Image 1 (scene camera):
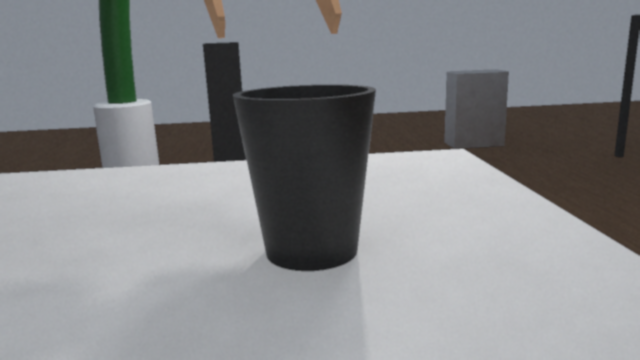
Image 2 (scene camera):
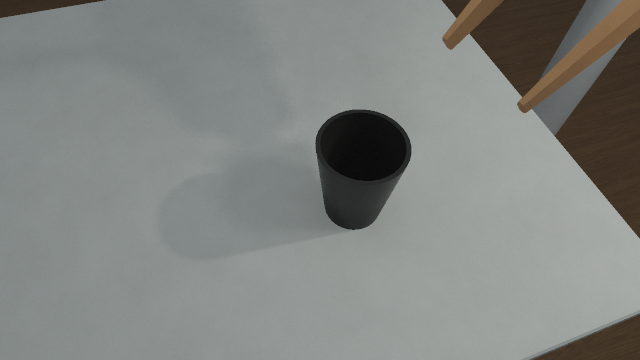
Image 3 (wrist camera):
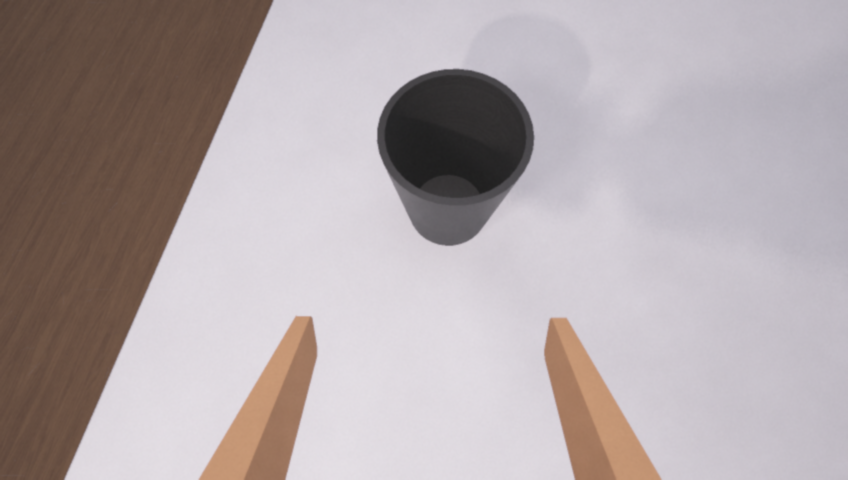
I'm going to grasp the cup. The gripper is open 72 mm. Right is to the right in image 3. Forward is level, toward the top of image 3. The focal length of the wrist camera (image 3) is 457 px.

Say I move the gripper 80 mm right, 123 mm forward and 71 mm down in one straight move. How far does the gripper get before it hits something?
About 78 mm

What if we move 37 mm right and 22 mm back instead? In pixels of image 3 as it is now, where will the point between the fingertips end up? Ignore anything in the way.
[555, 409]

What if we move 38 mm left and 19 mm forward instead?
[312, 275]
